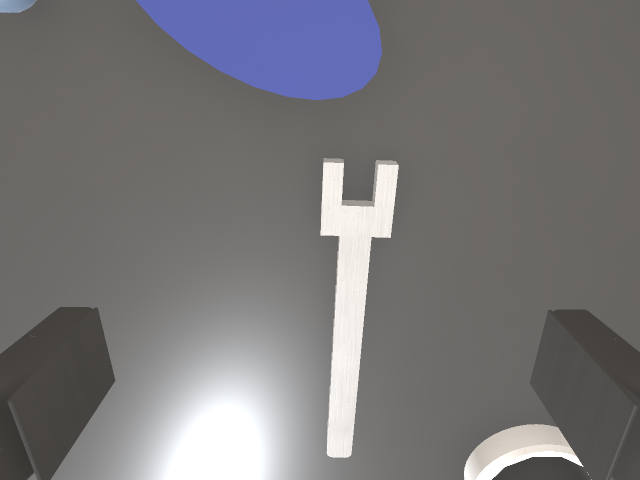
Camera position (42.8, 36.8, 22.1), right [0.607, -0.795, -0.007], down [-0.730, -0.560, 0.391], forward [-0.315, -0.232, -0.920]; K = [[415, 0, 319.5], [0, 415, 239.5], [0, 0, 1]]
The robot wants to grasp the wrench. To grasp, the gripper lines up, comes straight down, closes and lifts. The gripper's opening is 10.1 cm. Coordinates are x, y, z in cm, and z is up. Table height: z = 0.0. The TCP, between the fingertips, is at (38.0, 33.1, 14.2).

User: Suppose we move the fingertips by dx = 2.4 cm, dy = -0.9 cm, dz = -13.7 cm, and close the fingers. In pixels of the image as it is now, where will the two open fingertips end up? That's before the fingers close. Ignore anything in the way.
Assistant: (268, 160) and (461, 161)

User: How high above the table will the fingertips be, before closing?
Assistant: 0.5 cm

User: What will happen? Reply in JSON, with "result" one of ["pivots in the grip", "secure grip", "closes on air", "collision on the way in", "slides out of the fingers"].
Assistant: {"result": "pivots in the grip"}
